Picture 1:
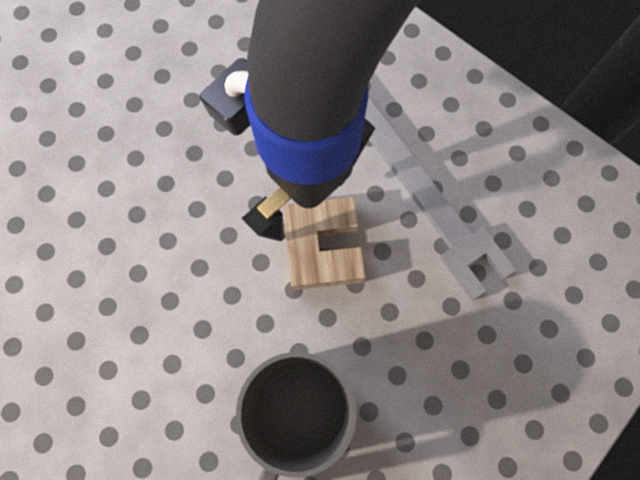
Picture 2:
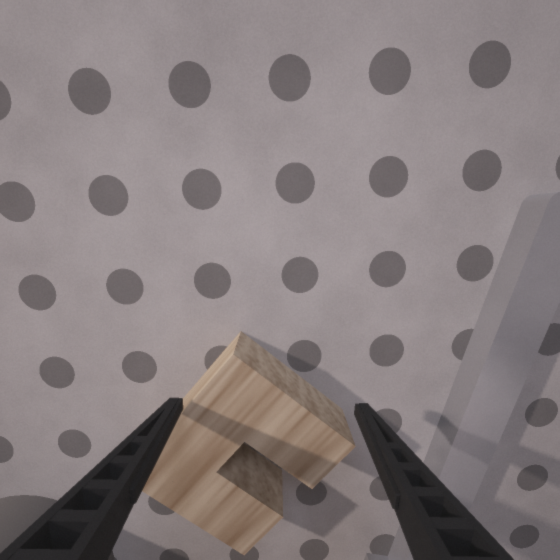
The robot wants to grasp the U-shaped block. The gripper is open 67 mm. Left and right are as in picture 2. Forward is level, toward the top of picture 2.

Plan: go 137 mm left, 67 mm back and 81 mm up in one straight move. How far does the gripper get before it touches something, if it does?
All the way
